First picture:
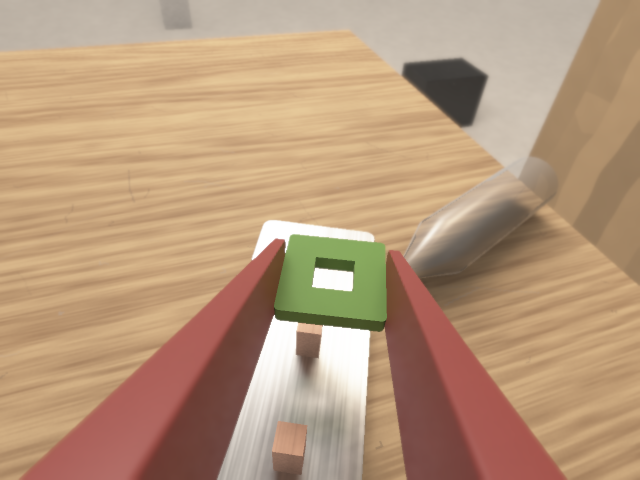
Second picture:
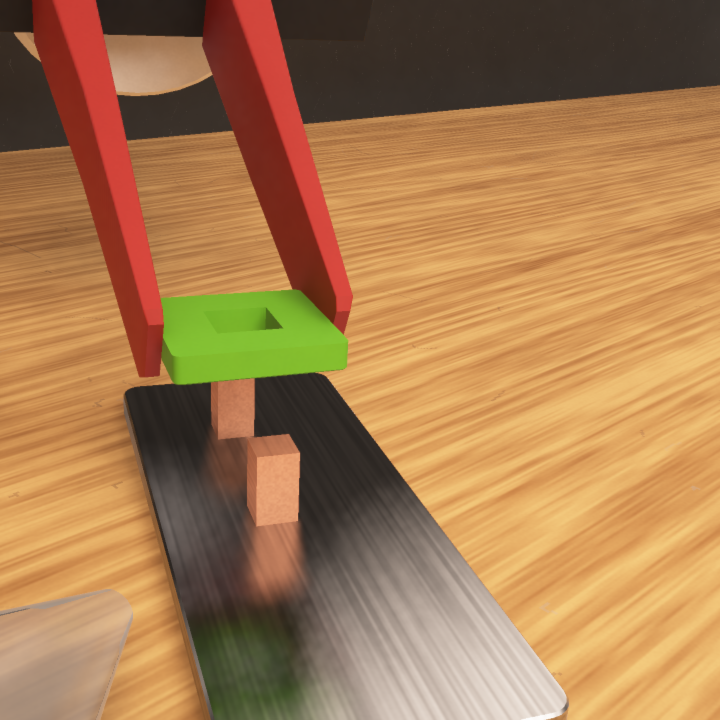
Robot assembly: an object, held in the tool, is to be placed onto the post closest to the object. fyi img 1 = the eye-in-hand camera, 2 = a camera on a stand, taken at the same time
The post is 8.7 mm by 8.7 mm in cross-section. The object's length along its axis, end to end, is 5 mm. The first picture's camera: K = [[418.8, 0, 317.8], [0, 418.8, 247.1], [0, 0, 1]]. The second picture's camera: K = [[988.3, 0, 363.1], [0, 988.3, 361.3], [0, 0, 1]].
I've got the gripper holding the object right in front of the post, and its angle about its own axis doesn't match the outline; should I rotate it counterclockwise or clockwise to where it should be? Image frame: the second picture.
Rotate it 2° clockwise.
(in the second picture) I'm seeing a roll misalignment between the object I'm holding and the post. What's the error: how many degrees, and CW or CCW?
2° CCW
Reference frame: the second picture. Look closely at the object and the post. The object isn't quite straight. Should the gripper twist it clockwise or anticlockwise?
clockwise
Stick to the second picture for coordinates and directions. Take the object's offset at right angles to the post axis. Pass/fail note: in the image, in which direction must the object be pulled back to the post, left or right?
Right
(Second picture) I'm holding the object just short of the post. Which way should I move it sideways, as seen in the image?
Right.
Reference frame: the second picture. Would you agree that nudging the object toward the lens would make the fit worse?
Yes
